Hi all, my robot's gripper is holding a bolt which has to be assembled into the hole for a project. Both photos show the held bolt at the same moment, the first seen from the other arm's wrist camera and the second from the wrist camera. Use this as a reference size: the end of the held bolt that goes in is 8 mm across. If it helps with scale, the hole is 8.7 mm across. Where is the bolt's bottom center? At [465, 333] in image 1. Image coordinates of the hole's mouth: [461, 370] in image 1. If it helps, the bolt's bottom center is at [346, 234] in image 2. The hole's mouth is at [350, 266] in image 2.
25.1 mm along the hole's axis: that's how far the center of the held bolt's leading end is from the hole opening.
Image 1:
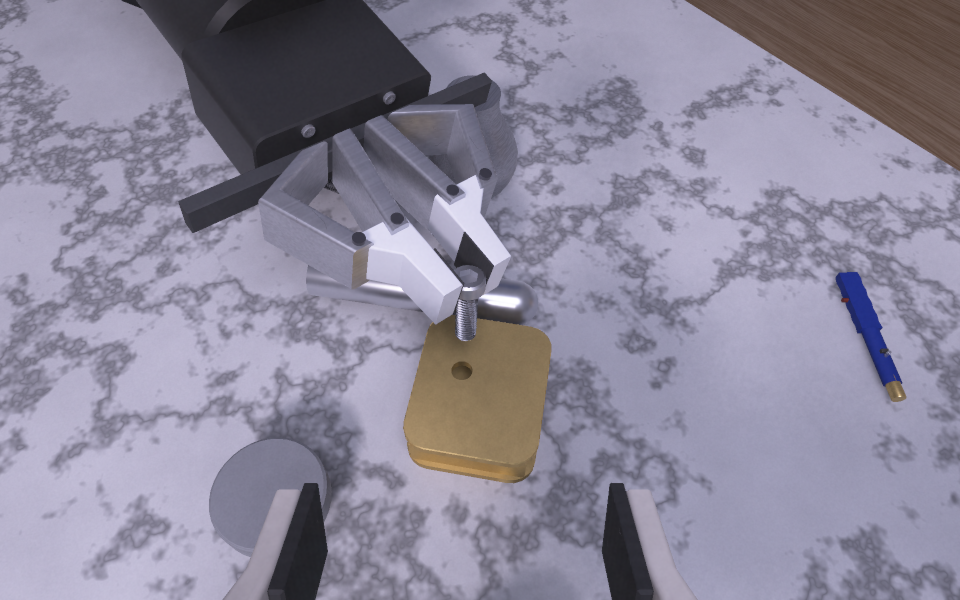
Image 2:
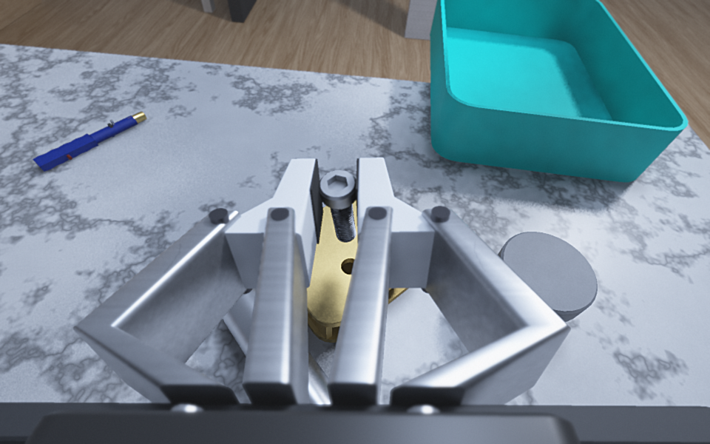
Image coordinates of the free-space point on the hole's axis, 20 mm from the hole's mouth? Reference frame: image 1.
[461, 345]

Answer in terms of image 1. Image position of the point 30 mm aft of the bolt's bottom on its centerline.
[468, 278]

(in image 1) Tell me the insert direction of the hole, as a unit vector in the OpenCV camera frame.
[-0.01, 0.56, 0.83]

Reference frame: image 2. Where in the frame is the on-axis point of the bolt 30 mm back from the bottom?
[337, 185]

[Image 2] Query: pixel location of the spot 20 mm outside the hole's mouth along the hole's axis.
[352, 240]

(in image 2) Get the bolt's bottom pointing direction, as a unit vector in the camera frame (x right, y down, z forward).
[0.06, 0.55, 0.83]

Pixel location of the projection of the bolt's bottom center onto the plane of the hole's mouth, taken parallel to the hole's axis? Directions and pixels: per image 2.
[344, 267]

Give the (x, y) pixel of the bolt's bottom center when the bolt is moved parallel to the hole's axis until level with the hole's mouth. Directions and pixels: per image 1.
[466, 365]

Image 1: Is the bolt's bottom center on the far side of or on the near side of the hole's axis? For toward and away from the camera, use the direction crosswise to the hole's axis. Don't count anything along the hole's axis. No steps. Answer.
far side

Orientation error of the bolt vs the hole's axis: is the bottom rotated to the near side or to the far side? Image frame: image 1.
near side

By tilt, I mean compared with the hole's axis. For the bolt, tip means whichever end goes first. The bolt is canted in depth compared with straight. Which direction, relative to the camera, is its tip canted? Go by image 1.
Toward the camera

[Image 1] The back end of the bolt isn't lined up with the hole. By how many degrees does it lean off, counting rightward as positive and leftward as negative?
+3°

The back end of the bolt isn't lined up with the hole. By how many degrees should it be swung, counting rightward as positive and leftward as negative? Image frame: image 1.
-3°

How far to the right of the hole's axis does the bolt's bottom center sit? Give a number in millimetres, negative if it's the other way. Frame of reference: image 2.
-2.8
